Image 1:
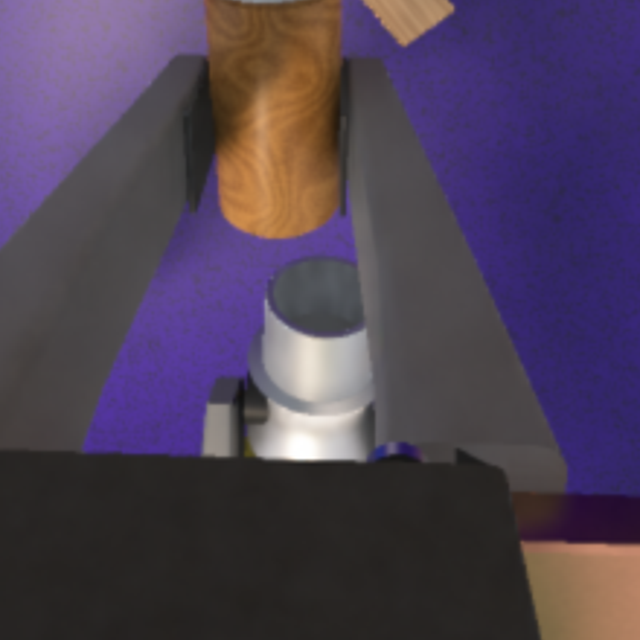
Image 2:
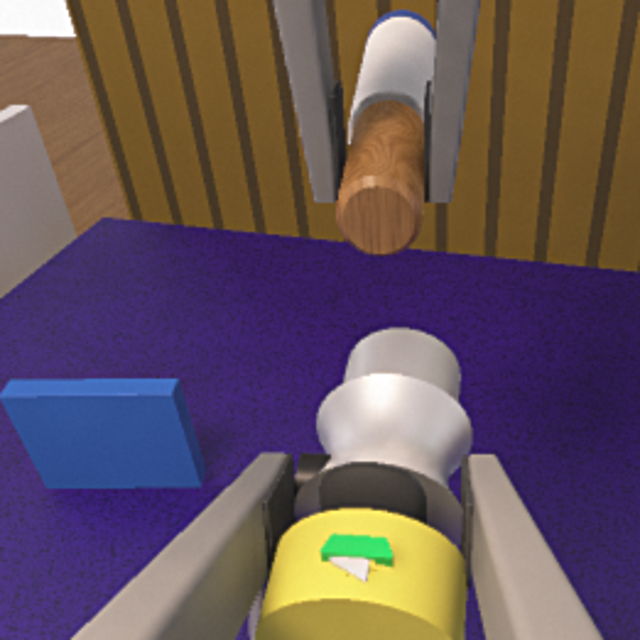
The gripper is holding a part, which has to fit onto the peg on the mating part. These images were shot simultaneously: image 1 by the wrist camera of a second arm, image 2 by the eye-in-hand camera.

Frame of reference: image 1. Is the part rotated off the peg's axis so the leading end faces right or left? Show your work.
Leading end at (324, 294)
50 mm back along its center line: (314, 426)
If it were straight, that would be at (324, 426)
The difference has a component of 9.8 px left
At about 3.6 px/mm, that's 9.8 / 3.6 = 2.7 mm
Its rear end leans asin(2.7 / 50) = 3° that way, so its leading end points right
Answer: Right

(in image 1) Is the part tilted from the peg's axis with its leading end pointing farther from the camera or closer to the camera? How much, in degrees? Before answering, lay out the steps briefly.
Leading end at (324, 294)
50 mm back along its center line: (314, 426)
If it were straight, that would be at (324, 426)
The difference has a component of 0.7 px farther from the camera
At about 2.99 px/mm, that's 0.7 / 2.99 = 0.2 mm
Its rear end leans asin(0.2 / 50) = 0° that way
Answer: 0°

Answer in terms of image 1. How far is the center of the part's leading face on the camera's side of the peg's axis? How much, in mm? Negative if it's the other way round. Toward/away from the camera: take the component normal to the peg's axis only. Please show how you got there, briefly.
Image 1: leading end at (324, 294), peg at (279, 206)
Image 2: leading end at (403, 374), peg at (378, 221)
Let g be the gap along the axis, d the offset away from image 1's camera, and s the offset to the right in image 1
s ≈ 9.8 mm
In image 1 it looks 22.0 mm out along the axis: 0.79 g - 0.62 d + 0.02 s = 22.0
In image 2 it looks 35.9 mm out along the axis: 0.5 g + 0.86 d - 0.11 s = 35.9
Solving: g = 42.1 mm, d = 18.5 mm
Answer: -18.5

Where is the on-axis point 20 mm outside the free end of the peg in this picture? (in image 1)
(282, 279)

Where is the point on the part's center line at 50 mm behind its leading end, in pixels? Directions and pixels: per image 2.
(379, 523)

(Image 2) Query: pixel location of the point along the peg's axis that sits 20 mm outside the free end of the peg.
(372, 261)

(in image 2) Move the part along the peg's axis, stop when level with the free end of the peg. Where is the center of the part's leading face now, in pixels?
(411, 280)

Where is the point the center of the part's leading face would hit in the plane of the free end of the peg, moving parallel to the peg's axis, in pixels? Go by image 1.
(325, 154)

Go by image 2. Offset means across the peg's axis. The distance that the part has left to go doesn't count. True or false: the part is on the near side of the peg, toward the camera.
False

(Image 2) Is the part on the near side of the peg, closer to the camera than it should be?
No

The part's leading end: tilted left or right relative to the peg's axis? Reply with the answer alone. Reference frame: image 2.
Right

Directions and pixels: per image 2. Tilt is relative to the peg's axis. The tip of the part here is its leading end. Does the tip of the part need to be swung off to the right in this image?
No.
